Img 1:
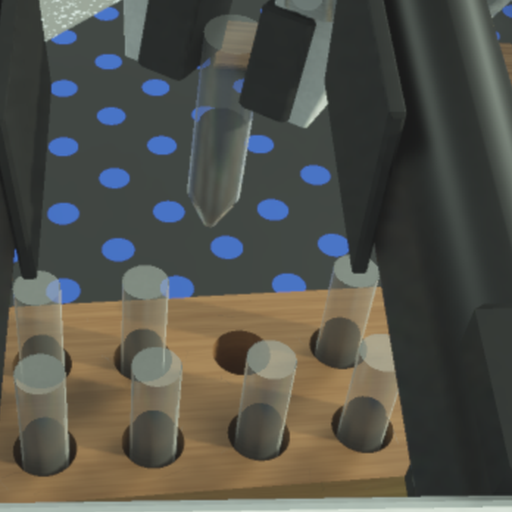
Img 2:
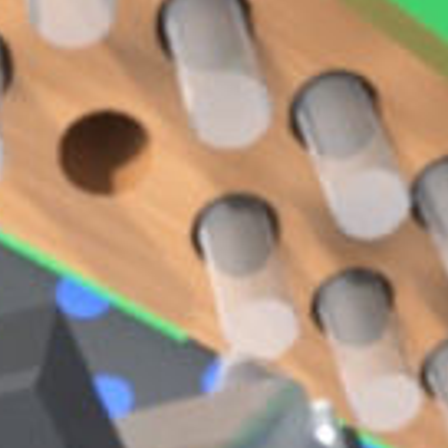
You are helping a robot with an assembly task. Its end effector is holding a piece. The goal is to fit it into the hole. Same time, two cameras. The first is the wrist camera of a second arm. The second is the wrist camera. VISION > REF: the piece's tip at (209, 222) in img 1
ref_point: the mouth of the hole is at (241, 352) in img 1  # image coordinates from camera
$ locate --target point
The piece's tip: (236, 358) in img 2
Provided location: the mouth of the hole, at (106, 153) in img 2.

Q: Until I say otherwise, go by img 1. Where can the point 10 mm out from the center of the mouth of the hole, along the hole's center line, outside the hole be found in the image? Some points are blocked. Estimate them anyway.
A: (246, 320)
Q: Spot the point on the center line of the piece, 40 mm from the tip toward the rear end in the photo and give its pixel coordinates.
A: (233, 40)
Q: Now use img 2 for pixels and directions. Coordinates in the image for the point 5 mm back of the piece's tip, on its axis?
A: (245, 382)
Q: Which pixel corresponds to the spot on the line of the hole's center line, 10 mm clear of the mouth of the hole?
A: (112, 193)
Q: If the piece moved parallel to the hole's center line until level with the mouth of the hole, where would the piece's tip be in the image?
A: (191, 169)
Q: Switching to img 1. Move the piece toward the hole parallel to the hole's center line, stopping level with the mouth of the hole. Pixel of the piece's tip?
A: (195, 371)
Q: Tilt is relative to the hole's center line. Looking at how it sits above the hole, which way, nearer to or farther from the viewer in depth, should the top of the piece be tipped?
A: Away from the viewer
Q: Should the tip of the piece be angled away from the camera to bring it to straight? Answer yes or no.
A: no
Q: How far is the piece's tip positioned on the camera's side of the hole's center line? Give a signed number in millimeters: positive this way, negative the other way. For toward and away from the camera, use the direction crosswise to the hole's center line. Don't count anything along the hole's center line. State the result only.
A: 6
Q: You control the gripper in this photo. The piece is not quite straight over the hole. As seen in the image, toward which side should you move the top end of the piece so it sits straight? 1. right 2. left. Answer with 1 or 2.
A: 2
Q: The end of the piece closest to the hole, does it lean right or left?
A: It leans left.
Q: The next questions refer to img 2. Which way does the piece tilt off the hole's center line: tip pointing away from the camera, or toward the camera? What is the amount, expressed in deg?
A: away, 4.4 deg
